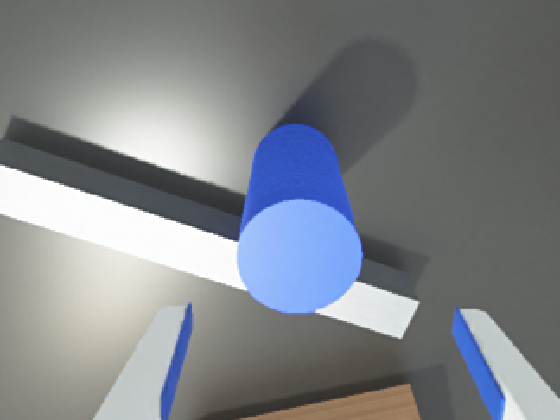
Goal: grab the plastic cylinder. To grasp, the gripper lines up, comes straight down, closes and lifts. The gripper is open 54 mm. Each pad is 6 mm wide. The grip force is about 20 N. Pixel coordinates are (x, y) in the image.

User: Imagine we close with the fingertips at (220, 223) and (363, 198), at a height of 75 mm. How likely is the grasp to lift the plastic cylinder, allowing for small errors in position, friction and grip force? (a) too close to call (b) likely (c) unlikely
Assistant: b
